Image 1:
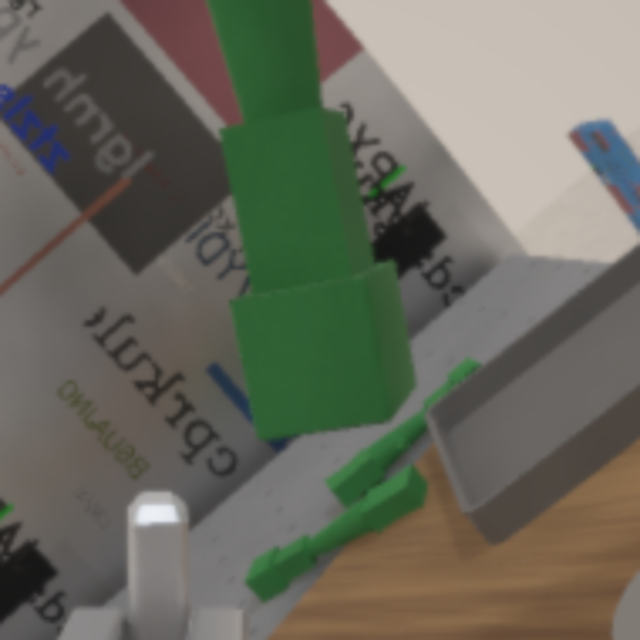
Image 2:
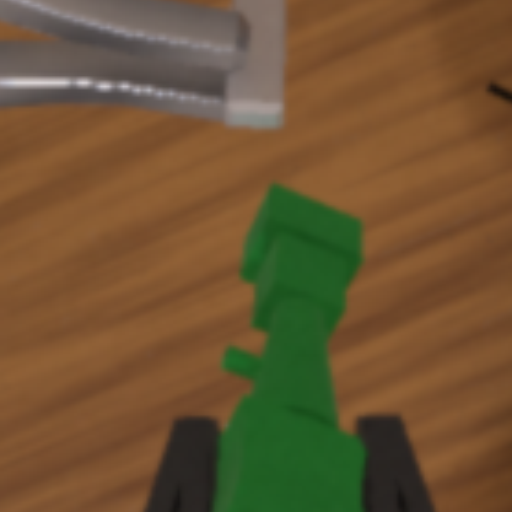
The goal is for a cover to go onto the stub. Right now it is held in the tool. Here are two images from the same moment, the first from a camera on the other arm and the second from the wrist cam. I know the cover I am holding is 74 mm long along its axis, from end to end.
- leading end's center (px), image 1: (341, 413)
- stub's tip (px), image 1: (157, 498)
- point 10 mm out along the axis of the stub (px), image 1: (155, 371)
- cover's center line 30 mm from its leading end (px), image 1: (274, 69)
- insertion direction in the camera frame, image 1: [0.00, 0.99, 0.11]
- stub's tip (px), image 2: (253, 119)
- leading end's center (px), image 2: (303, 230)
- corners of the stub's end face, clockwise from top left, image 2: (230, 110), (277, 113), (276, 128), (230, 125)
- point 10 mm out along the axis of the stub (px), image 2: (252, 160)
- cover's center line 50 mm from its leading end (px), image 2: (291, 425)
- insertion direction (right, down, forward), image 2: [0.00, -0.77, 0.64]
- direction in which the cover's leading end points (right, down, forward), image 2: [0.04, -0.62, 0.78]
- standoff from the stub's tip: 6 mm
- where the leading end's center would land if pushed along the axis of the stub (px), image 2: (303, 207)
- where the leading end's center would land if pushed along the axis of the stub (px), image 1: (341, 479)
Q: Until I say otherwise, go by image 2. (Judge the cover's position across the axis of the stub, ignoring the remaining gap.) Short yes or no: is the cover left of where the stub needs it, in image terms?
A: No
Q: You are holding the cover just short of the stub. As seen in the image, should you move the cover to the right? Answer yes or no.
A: No
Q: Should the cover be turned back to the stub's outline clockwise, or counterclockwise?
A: counterclockwise
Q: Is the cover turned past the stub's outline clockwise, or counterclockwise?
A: clockwise
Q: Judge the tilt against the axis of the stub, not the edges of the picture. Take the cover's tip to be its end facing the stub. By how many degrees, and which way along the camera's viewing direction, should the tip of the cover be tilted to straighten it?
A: 11° toward the camera
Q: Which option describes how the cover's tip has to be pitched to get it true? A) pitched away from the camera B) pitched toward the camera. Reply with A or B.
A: B
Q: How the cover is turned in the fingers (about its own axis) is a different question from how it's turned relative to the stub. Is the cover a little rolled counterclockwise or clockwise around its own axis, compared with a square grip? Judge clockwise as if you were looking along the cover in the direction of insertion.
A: clockwise
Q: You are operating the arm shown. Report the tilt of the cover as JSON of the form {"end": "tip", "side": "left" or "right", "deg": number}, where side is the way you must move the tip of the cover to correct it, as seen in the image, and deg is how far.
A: {"end": "tip", "side": "left", "deg": 2}
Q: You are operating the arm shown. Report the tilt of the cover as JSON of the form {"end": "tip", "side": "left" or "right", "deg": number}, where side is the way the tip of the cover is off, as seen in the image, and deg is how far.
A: {"end": "tip", "side": "right", "deg": 2}
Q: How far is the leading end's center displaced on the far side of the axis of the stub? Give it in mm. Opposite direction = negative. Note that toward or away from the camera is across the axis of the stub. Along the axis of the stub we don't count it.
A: 16
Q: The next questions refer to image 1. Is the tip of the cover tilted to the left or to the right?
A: The tip is tilted to the right.
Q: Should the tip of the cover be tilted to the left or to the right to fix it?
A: The tip should be tilted to the left.
